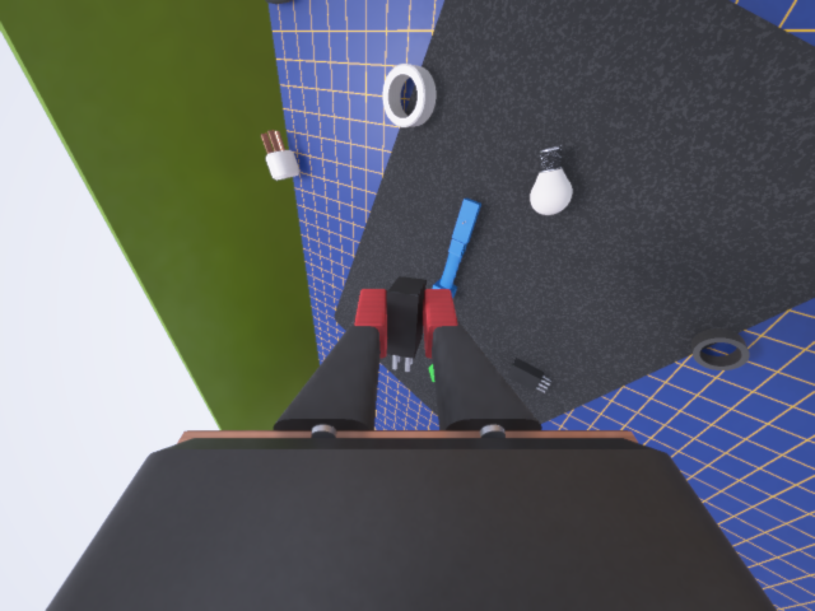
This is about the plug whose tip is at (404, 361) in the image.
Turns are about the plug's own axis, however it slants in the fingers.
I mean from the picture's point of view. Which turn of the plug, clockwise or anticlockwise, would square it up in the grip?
Anticlockwise
